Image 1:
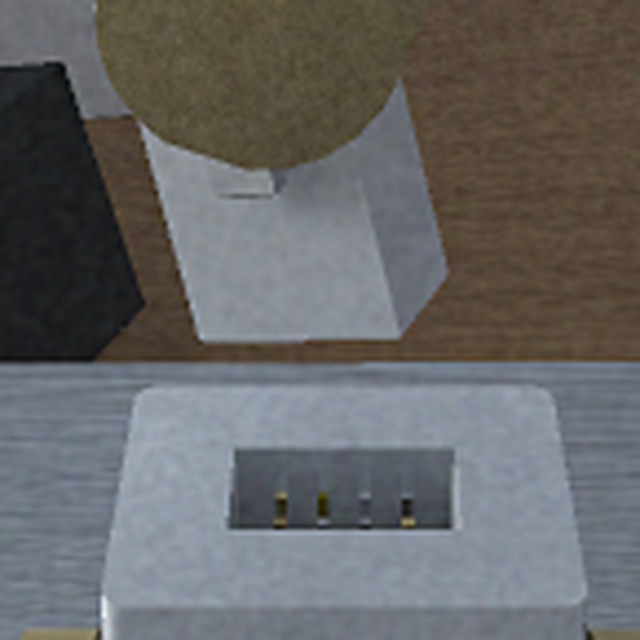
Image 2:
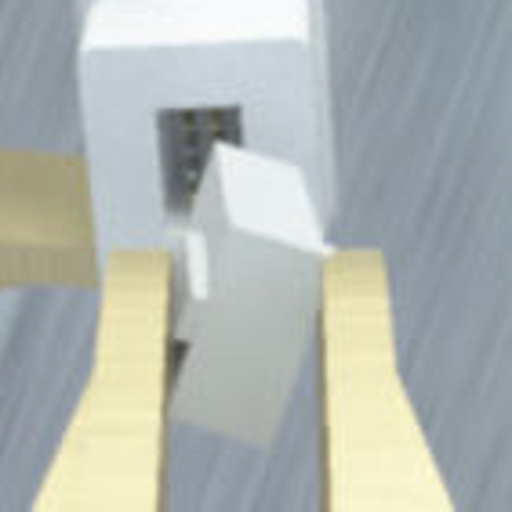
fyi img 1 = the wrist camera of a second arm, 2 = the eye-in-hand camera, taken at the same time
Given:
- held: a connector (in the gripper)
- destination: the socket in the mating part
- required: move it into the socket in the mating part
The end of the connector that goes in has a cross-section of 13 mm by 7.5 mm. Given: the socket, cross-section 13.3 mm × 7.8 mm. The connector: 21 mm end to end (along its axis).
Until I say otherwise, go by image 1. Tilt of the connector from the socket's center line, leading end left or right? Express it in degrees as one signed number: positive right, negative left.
13.4

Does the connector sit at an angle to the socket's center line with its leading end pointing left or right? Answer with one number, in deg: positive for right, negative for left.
13.4

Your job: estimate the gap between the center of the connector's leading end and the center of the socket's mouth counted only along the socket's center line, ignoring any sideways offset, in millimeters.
10.0

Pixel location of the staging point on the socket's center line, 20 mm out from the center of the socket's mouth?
(344, 181)

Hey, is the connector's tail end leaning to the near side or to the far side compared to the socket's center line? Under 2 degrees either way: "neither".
Far side

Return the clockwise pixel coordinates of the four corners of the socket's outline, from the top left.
(234, 447), (453, 447), (461, 529), (227, 529)

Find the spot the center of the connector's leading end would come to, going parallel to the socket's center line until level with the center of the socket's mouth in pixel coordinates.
(326, 456)

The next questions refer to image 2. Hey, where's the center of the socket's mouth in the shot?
(203, 171)

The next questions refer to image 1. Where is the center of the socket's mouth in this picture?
(344, 486)

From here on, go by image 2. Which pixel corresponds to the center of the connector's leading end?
(232, 225)

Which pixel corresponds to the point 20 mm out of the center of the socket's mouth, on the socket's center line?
(192, 316)

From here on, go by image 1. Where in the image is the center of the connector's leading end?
(325, 311)

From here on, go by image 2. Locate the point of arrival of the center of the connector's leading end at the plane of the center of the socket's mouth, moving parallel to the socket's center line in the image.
(234, 159)

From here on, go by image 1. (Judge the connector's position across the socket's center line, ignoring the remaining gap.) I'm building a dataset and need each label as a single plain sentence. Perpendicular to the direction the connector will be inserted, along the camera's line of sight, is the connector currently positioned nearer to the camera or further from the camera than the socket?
It is positioned further from the camera.

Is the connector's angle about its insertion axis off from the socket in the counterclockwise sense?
No.

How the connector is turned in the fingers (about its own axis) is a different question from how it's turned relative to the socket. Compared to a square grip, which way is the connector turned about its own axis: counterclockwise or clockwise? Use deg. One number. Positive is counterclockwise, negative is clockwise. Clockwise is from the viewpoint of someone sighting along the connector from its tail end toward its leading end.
-18.7

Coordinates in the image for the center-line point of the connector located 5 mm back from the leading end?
(305, 233)
